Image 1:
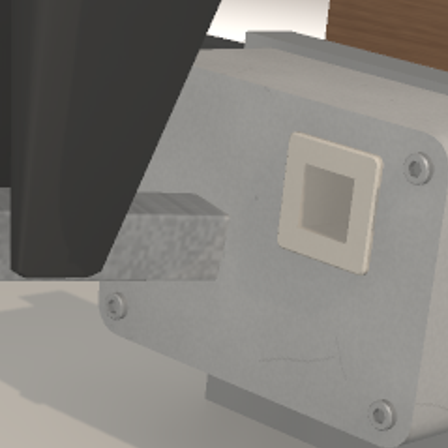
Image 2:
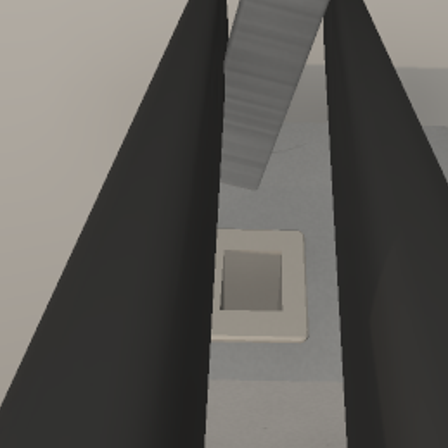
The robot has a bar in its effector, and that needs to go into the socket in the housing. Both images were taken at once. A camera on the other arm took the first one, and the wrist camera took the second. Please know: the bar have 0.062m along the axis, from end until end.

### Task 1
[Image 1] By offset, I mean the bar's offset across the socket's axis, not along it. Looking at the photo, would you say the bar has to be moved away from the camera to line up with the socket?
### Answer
Yes

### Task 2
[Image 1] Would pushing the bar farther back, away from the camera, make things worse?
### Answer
No

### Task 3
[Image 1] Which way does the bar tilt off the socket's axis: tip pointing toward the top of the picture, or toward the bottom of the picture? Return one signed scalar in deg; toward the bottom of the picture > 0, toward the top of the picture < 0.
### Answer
+7

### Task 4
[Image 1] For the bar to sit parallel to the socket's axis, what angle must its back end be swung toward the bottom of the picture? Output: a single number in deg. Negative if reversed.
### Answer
+7

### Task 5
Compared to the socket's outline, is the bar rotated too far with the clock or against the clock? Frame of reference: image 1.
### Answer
with

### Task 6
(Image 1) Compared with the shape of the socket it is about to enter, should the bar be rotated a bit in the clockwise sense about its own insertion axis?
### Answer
No

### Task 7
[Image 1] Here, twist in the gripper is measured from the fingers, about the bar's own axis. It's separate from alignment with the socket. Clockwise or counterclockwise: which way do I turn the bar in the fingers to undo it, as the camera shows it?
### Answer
counterclockwise

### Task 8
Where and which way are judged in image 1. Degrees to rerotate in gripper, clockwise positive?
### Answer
-6°

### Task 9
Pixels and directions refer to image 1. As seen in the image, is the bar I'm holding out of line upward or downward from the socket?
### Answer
downward

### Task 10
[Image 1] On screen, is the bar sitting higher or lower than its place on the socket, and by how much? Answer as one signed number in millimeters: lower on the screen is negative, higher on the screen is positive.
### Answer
-3 mm

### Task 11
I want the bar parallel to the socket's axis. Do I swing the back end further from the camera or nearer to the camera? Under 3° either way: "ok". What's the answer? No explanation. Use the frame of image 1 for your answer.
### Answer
nearer

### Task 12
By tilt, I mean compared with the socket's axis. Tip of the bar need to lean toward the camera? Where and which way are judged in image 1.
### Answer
No
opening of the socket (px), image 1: (325, 203)
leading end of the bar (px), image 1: (204, 236)
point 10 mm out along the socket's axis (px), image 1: (282, 208)
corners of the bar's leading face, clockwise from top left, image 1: (193, 192), (230, 216), (216, 281), (179, 256)
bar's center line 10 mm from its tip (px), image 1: (146, 236)
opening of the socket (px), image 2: (252, 279)
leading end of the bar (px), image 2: (230, 154)
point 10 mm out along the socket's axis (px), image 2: (253, 244)
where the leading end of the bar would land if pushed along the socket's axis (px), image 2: (229, 270)
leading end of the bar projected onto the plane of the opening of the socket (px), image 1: (343, 218)

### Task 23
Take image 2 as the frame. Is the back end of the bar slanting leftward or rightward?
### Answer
It slants rightward.

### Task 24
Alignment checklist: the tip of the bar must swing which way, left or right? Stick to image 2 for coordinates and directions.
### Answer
right

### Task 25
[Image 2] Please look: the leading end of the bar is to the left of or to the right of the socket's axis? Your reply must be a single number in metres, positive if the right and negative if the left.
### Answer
-0.004
